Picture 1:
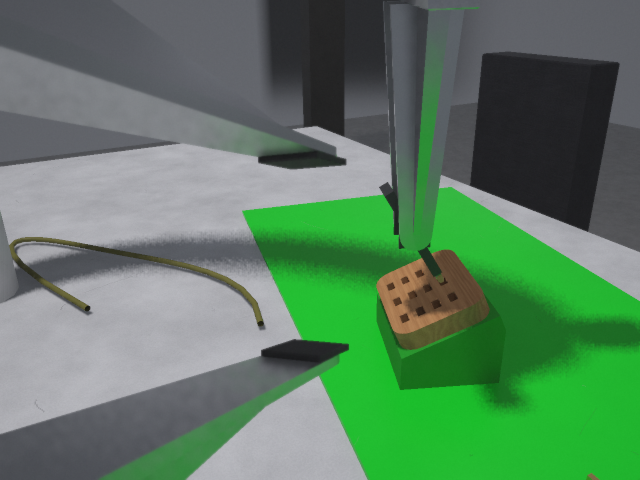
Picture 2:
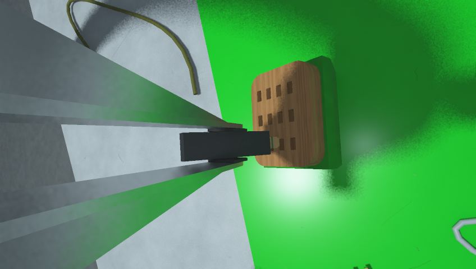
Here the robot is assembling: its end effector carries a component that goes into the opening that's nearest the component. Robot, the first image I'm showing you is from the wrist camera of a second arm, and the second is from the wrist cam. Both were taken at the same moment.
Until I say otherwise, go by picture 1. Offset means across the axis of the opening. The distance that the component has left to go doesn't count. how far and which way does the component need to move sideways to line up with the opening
1.7 mm right
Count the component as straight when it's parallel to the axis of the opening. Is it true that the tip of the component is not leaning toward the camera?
Yes
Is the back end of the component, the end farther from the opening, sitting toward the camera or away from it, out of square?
Toward the camera
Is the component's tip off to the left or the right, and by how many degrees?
The right, 7°
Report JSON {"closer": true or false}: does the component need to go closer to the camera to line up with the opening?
{"closer": true}
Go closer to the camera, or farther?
Closer.
